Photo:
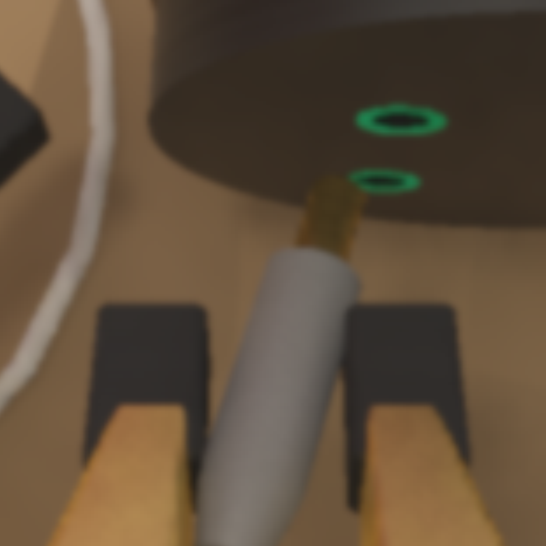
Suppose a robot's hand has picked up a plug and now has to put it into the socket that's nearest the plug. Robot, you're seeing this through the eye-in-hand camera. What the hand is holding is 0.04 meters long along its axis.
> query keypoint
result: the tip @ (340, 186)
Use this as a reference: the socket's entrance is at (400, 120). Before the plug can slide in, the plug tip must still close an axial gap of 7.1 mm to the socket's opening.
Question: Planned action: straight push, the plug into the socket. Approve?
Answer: Not yet. Swing the plug's back end 11° right and 23° to the far side, pivoting on its tip. Move the plug 6 mm right. Then slide it straight in.

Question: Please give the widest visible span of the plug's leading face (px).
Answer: 39

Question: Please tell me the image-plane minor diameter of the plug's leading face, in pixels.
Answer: 22

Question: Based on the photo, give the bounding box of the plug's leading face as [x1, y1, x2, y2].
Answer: [322, 174, 359, 198]

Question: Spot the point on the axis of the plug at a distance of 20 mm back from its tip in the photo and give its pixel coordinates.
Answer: (289, 357)

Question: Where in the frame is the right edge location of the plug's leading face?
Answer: (359, 190)

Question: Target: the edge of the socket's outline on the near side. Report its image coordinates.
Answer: (401, 111)

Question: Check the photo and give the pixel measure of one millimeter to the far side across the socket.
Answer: 2.9

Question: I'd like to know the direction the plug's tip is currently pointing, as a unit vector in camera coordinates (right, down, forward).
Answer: [0.26, -0.78, 0.57]

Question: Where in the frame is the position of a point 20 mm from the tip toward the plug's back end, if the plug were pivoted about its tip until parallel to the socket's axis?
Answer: (333, 388)

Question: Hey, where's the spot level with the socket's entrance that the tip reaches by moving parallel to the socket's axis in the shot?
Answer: (343, 117)

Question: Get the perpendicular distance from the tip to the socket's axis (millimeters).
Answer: 6
